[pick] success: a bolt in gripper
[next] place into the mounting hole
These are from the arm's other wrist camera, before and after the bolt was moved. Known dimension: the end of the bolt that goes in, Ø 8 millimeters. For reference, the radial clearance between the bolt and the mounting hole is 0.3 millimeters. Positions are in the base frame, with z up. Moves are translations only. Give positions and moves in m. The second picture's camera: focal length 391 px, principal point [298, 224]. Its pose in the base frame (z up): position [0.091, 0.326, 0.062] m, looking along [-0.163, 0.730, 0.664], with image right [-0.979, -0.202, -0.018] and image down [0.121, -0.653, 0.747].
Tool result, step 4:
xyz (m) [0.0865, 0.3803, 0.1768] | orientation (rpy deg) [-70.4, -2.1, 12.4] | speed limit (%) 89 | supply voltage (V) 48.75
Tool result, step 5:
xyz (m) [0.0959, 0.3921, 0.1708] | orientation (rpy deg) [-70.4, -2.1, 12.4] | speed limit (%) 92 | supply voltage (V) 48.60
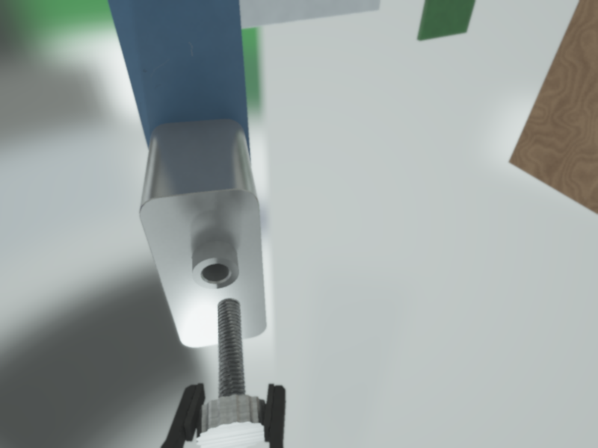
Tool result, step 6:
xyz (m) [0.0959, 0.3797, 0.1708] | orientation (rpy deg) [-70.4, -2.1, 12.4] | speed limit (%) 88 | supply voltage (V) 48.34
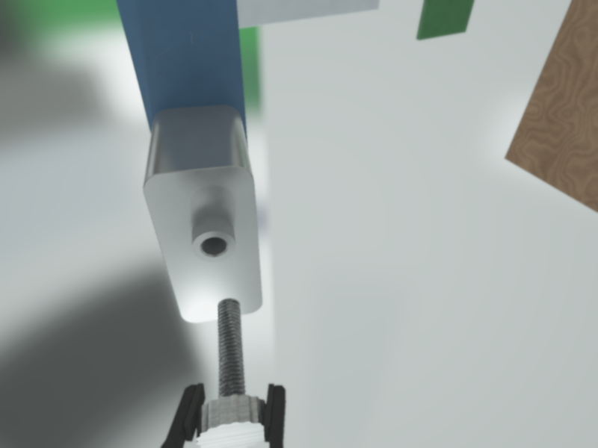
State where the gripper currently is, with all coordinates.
[0.0959, 0.3797, 0.1708]
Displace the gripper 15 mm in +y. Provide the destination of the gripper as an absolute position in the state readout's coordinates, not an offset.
[0.0959, 0.3947, 0.1708]
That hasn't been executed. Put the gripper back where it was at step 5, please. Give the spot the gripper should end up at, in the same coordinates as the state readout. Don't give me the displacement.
[0.0959, 0.3921, 0.1708]
